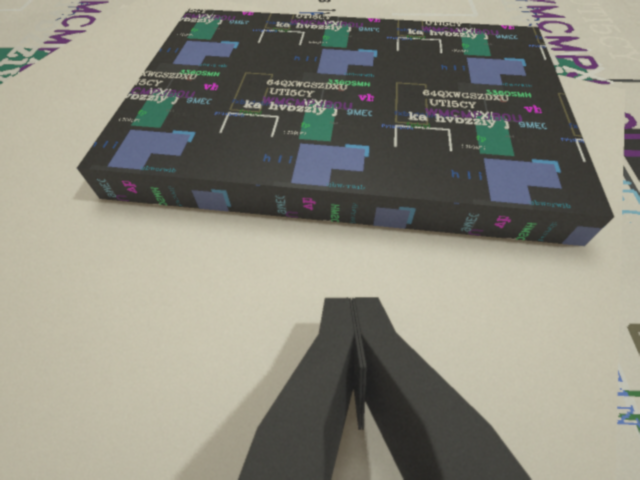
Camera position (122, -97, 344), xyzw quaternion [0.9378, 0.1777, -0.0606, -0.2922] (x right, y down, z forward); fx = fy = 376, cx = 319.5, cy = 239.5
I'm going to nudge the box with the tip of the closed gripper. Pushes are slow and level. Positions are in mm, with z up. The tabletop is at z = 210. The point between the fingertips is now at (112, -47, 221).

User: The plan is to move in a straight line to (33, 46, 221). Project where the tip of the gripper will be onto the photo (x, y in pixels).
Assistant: (265, 113)

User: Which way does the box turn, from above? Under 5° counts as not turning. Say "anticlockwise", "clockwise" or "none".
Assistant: clockwise
